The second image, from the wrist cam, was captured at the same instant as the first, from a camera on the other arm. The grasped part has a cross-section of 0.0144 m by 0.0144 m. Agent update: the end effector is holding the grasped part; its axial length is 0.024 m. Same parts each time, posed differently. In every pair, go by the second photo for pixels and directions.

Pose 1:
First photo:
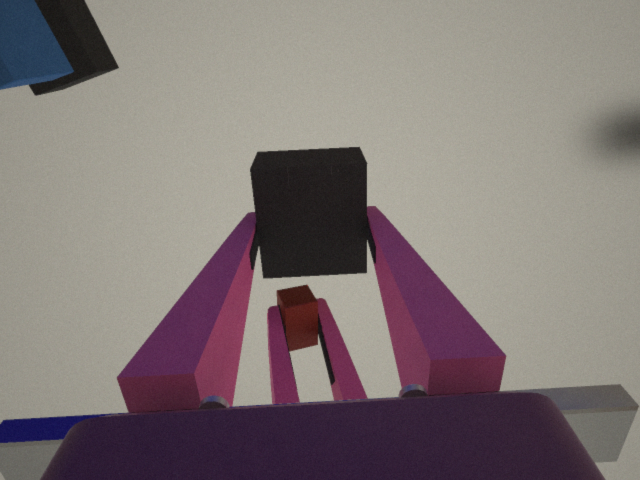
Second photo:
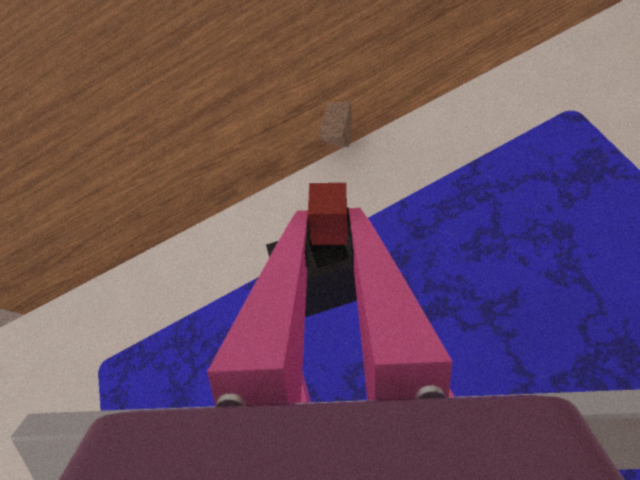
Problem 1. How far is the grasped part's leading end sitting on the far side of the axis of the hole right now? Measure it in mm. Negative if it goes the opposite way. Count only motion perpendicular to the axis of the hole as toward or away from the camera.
0
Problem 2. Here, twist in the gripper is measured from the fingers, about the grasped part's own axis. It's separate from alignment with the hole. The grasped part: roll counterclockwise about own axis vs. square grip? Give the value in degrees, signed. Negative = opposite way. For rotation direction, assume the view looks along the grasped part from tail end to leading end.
-3
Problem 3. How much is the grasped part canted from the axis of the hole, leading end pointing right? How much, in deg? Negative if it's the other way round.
-3
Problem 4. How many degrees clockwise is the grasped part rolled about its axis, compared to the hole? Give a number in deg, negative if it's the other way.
+18
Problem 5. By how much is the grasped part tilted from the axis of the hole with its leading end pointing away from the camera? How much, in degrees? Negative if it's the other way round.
0
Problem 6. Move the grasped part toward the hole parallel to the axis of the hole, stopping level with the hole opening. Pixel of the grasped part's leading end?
(332, 247)
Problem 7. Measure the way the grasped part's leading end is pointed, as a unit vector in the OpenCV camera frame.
[0.05, 0.51, 0.86]

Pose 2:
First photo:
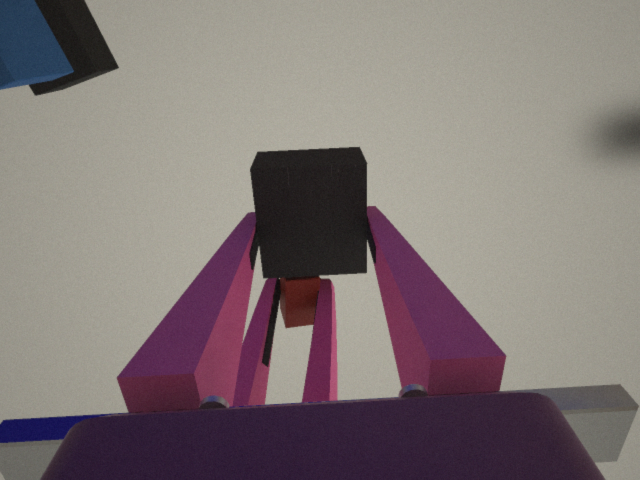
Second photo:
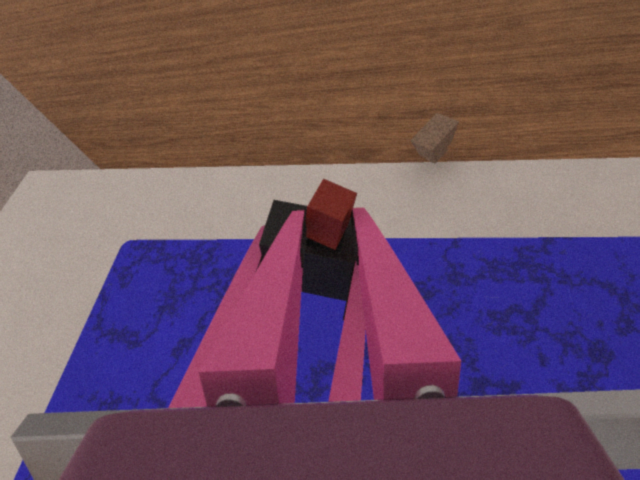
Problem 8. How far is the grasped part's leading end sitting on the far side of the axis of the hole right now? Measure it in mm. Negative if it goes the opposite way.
0
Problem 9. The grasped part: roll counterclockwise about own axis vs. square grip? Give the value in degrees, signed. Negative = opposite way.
-26
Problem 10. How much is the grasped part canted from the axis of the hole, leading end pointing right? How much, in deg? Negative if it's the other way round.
-4
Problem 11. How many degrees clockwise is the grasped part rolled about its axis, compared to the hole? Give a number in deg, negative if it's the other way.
+13
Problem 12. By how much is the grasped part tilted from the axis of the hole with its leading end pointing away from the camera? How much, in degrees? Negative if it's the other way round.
+1
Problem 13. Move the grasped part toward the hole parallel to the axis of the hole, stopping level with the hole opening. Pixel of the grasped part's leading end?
(326, 233)
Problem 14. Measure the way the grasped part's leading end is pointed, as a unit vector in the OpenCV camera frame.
[-0.10, 0.49, 0.87]

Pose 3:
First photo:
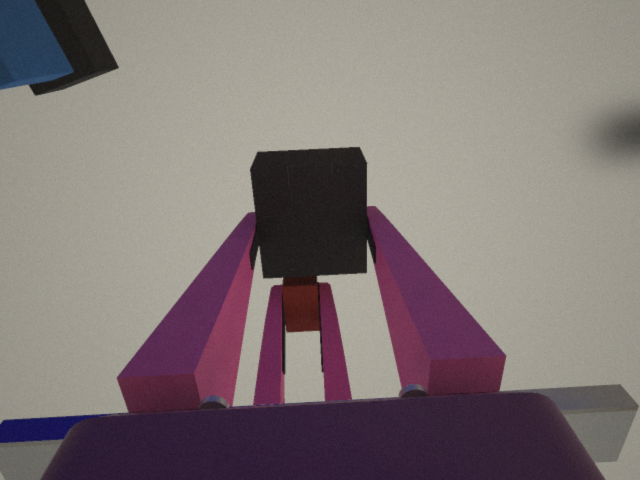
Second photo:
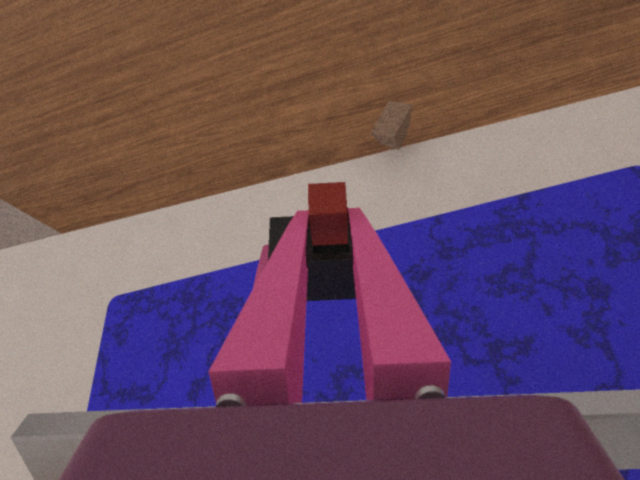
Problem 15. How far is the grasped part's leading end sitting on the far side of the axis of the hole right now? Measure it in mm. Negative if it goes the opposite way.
0
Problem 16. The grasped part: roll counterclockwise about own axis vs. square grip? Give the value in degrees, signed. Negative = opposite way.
0
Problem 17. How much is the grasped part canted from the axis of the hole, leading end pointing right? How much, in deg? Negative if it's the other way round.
0
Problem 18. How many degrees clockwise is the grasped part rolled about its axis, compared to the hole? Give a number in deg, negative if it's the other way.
0
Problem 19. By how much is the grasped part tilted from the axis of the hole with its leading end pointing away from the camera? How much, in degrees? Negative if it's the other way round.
0
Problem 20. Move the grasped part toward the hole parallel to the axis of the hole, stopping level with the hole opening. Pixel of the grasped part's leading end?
(330, 237)
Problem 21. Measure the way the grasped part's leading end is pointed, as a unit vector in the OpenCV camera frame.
[0.05, 0.51, 0.86]

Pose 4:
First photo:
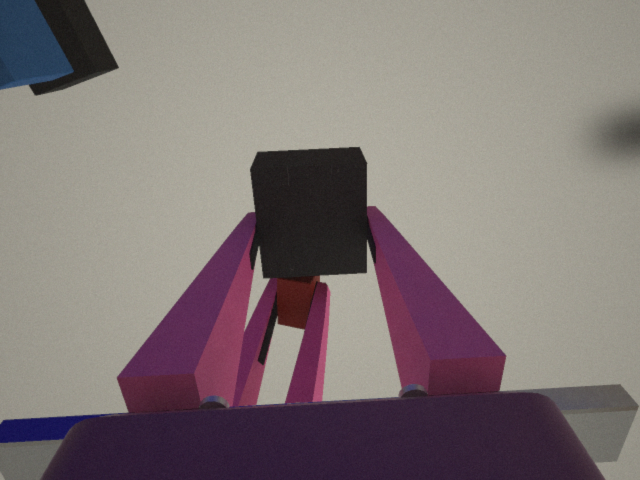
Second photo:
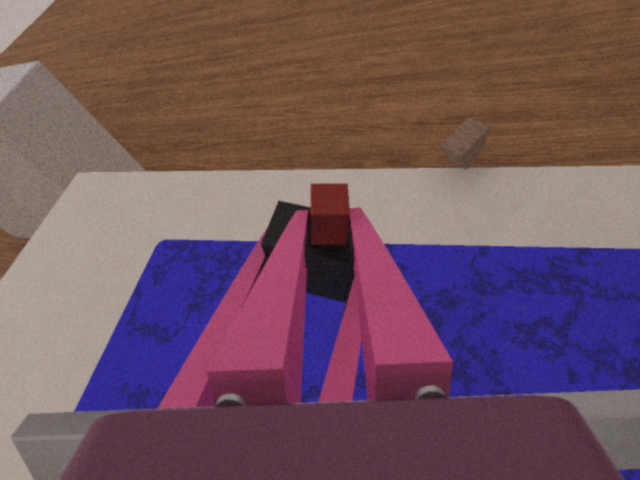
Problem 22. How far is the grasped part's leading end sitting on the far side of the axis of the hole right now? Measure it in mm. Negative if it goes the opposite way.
0
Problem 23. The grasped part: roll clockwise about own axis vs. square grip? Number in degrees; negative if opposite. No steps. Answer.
0
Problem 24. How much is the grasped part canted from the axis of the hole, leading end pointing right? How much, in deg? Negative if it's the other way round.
-4
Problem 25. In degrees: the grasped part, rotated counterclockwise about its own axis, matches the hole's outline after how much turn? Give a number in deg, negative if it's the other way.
-18
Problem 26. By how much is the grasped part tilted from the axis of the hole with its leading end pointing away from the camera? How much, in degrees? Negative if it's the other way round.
+2
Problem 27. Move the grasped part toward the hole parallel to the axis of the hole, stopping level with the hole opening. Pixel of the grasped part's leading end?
(328, 235)
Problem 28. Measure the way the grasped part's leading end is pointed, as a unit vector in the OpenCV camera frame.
[-0.02, 0.49, 0.87]
